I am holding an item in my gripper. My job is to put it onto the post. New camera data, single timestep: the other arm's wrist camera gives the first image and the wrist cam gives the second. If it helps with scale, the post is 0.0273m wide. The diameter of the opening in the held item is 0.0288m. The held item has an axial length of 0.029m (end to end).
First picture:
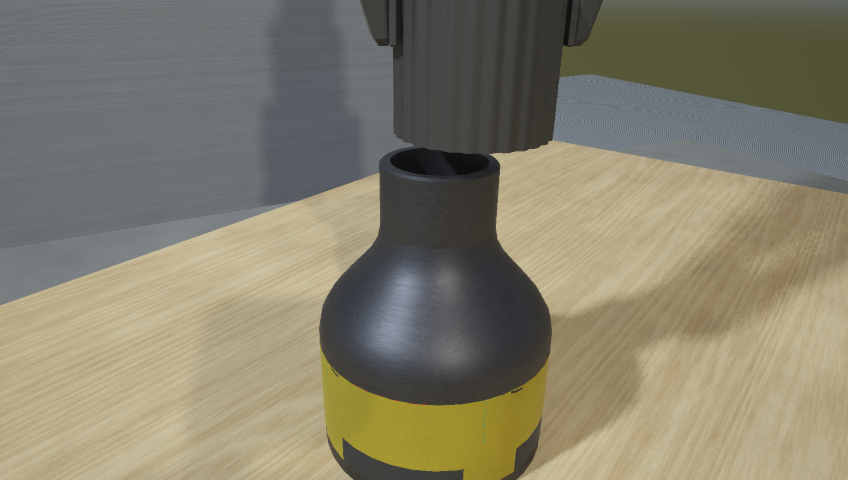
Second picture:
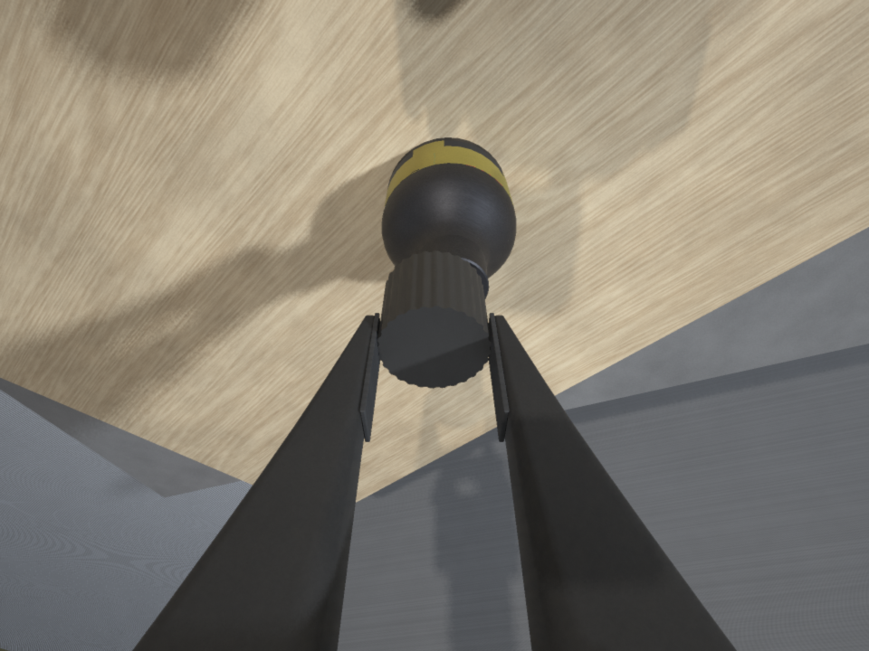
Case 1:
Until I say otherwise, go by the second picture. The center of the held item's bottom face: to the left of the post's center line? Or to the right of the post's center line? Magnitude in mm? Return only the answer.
Left, 6.3 mm
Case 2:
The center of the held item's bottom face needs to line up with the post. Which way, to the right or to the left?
Right
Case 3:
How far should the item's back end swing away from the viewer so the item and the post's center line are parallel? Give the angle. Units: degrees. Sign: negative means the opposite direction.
0
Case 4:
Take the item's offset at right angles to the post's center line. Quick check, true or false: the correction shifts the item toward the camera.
False
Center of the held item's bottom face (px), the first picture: (472, 132)
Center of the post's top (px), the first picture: (439, 160)
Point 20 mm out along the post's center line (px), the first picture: (442, 68)
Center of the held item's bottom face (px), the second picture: (434, 293)
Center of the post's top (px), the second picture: (451, 289)
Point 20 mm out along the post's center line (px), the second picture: (453, 325)
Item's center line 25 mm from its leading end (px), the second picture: (434, 342)
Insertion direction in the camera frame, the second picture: [0.00, -0.66, 0.75]
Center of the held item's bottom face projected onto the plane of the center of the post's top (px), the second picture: (434, 281)
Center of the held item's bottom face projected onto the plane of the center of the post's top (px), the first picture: (471, 164)
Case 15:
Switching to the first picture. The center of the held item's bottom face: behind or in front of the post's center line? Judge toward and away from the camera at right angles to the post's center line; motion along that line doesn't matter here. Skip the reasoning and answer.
In front
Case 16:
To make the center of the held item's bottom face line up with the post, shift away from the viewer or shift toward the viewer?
Away
